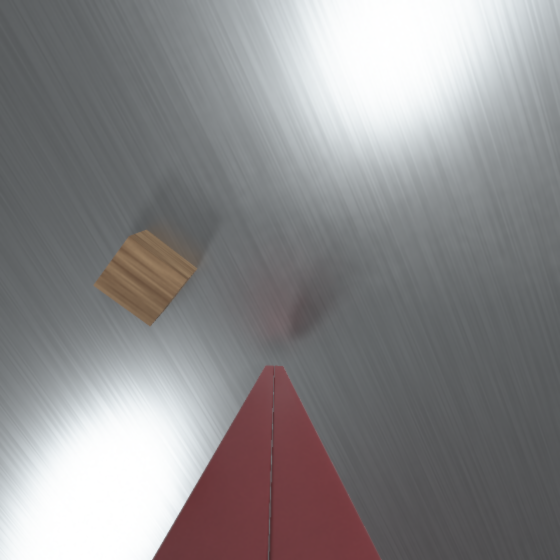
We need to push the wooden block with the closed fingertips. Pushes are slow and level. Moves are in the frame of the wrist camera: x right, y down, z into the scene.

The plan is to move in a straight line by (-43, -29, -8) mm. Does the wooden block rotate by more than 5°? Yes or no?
Yes

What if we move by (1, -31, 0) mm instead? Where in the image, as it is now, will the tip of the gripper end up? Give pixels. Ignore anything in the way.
(277, 287)

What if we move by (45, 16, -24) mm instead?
(426, 450)
